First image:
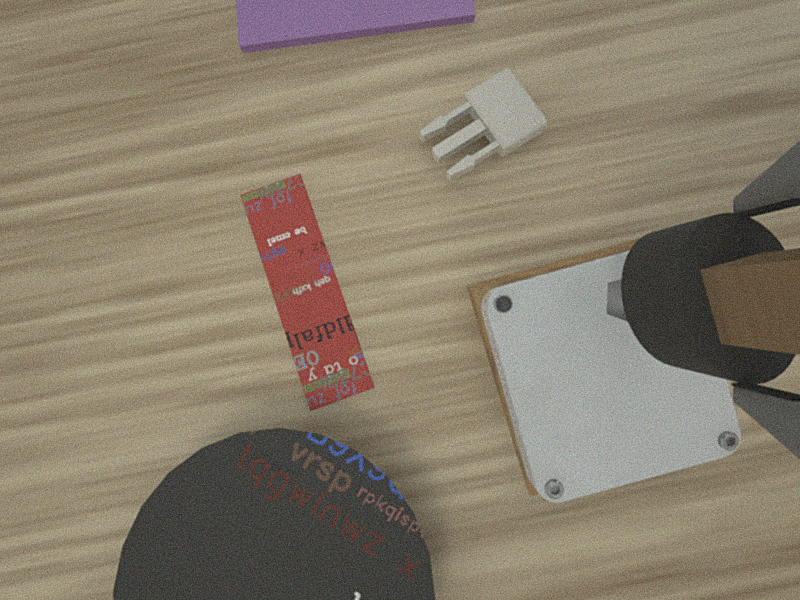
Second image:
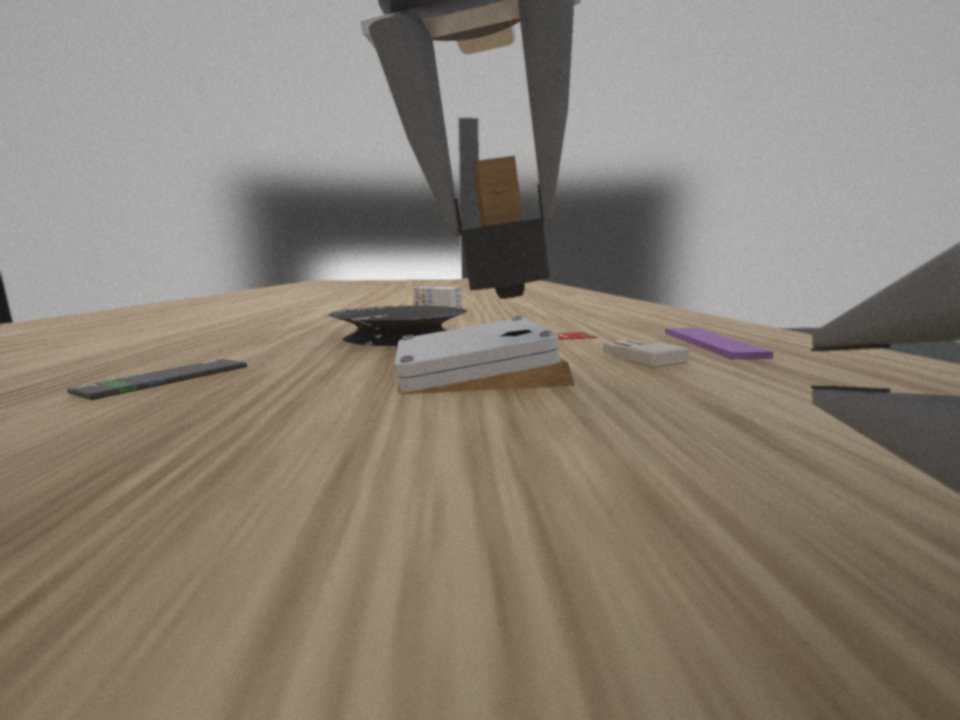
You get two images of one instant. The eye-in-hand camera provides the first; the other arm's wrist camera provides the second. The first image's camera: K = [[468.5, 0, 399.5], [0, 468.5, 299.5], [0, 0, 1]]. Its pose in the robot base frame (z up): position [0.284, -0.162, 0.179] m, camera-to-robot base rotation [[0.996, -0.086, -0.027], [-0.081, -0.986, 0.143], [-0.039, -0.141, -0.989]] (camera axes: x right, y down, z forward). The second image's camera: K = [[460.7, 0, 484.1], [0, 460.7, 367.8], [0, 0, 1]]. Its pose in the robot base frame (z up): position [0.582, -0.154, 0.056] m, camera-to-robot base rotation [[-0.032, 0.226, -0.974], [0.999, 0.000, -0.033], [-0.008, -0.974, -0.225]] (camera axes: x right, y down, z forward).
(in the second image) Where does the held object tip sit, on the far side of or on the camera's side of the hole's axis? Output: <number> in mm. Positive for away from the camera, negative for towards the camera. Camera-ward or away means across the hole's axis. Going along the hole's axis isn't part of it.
-0.1
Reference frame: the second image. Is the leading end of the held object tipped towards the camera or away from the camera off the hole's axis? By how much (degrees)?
0°
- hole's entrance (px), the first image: [628, 299]
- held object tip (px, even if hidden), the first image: [658, 299]
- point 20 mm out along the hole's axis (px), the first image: [661, 299]
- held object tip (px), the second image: [511, 297]
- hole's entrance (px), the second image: [516, 333]
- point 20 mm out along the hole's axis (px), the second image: [511, 292]
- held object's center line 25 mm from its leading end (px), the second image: [504, 244]
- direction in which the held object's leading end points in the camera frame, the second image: [0.15, 0.96, 0.24]
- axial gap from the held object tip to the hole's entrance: 17.9 mm
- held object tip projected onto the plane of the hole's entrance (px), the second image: [516, 333]
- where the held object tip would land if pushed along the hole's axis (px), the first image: [628, 299]
